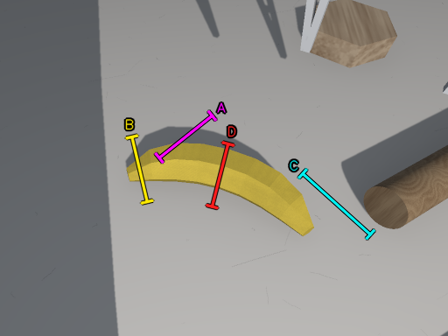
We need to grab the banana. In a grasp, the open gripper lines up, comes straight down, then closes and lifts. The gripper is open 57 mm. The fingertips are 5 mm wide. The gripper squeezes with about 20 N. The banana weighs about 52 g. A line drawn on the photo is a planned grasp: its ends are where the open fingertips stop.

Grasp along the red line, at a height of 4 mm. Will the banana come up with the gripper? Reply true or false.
true
